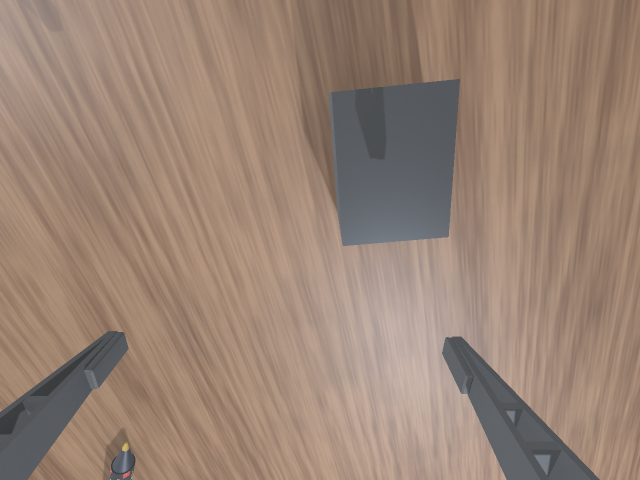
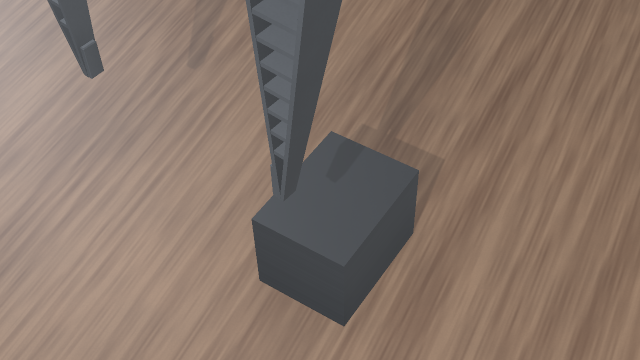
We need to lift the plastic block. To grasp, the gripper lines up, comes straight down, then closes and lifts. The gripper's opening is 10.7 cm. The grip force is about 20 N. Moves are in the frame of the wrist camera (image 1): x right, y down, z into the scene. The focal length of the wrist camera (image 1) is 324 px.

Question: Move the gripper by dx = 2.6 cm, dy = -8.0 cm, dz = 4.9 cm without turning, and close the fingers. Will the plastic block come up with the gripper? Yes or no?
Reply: Yes

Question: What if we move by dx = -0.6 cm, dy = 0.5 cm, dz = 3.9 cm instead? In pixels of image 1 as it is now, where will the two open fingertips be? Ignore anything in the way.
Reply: (166, 325) and (398, 329)

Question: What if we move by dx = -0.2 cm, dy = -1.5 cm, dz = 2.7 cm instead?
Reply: (160, 283) and (414, 288)

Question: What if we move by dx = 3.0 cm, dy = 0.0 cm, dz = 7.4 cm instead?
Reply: (257, 299) and (446, 302)
